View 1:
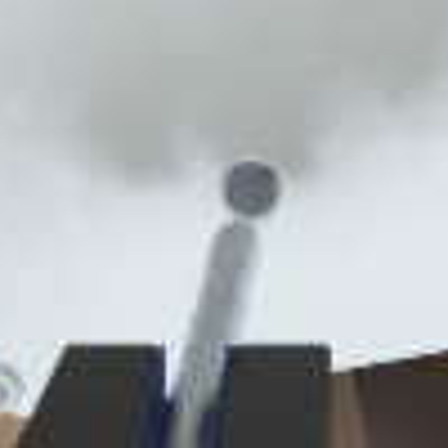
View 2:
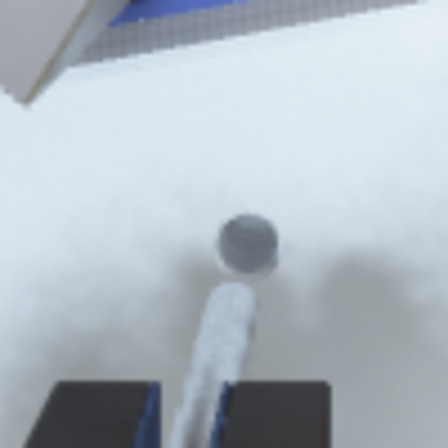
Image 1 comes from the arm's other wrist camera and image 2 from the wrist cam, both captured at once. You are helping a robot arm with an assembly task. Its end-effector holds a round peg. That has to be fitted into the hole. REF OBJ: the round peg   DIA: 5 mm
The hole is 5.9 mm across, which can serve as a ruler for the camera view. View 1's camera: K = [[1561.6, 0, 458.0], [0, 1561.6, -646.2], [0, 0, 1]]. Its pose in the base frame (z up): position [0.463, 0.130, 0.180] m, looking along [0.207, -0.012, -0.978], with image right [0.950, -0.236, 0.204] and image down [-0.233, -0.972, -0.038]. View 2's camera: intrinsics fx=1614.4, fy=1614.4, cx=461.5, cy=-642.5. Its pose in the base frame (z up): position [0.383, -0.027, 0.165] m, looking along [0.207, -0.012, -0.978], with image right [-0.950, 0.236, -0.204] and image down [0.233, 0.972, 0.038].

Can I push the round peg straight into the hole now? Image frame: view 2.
Yes. It's lined up and straight, so slide it straight in.
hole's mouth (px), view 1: (251, 192)
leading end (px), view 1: (236, 246)
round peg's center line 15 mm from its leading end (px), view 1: (211, 346)
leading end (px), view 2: (232, 309)
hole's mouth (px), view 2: (246, 246)
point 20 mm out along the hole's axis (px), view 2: (215, 375)
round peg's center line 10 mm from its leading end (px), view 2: (215, 378)
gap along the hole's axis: 10.0 mm
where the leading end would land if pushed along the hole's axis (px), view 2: (246, 249)
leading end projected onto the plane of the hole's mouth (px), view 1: (250, 190)
